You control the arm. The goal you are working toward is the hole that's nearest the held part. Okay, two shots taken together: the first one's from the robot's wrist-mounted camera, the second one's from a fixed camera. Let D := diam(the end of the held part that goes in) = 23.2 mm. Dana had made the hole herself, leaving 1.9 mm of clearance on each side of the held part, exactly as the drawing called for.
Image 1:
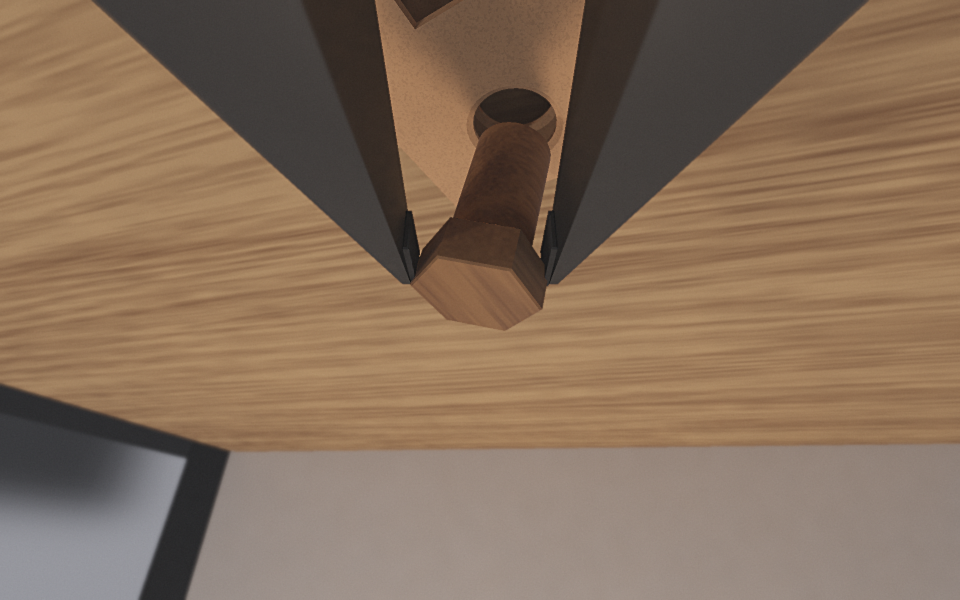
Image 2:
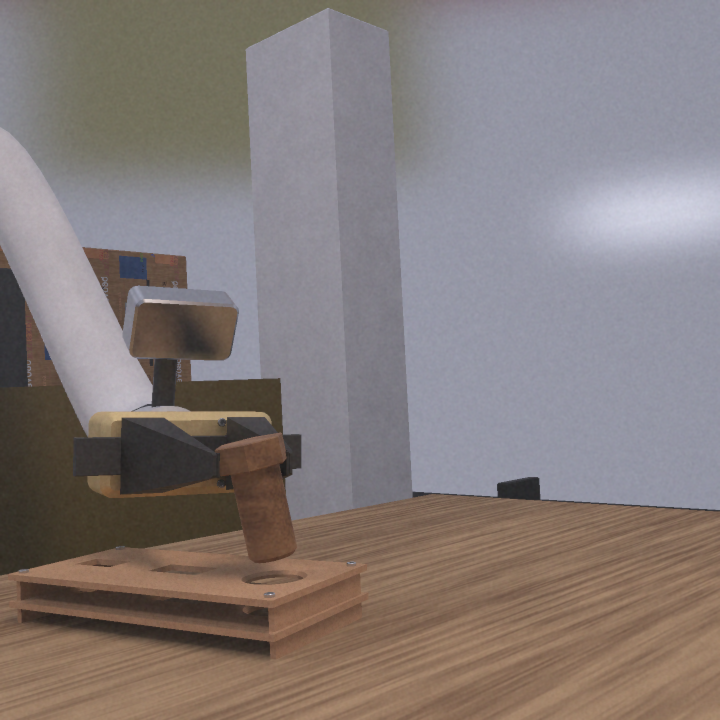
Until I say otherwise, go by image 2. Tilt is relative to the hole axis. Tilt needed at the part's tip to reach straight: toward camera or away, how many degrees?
Toward, 1.7°

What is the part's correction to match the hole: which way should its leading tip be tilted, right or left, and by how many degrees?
Left, 9.6 degrees

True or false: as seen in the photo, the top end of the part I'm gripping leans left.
True
